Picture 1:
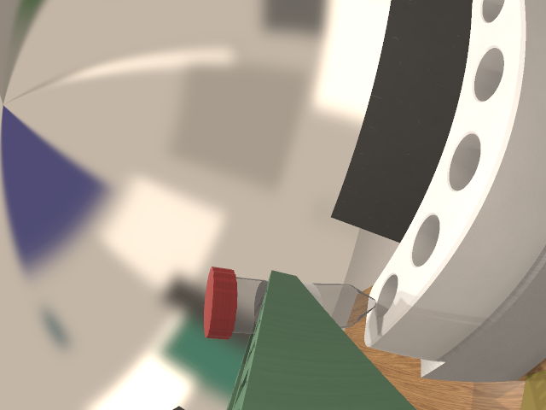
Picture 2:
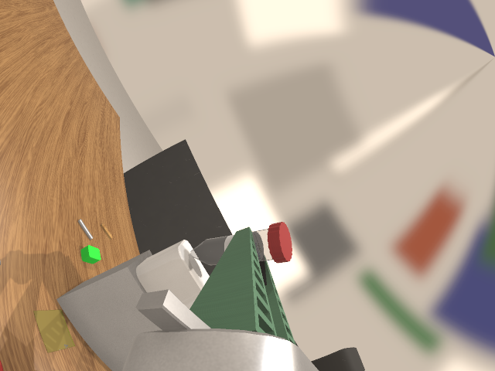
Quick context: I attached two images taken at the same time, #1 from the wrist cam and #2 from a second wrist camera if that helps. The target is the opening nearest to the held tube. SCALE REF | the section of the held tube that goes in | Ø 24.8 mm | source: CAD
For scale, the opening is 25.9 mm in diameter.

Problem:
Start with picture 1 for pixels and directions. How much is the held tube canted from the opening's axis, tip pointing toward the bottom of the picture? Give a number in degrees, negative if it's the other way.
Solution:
-15
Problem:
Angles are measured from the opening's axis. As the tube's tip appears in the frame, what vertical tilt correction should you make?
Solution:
Tip tilted down
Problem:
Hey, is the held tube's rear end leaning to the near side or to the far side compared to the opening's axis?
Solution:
near side
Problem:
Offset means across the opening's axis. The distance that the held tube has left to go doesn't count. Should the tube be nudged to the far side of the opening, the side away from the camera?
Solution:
No
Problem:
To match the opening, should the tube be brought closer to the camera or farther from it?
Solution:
Closer
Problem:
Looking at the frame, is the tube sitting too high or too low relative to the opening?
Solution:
Too low
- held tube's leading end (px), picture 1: [372, 303]
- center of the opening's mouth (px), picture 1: [385, 295]
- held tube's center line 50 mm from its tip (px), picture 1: [302, 307]
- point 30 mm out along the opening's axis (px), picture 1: [339, 279]
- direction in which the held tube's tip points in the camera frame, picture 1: [0.92, 0.20, 0.33]
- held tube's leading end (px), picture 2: [192, 253]
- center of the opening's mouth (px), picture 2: [195, 265]
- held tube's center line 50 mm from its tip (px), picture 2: [235, 249]
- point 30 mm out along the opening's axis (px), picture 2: [222, 252]
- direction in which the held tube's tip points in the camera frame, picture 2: [-0.88, 0.26, 0.40]
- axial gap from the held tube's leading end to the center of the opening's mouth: 2.8 mm
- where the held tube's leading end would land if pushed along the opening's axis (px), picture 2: [190, 254]
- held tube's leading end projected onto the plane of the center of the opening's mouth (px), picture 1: [376, 304]
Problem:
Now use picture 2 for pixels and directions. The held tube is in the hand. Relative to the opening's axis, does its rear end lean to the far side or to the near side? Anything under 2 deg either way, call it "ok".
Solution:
near side
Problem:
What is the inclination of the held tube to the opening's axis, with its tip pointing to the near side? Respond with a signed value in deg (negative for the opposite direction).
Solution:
-31
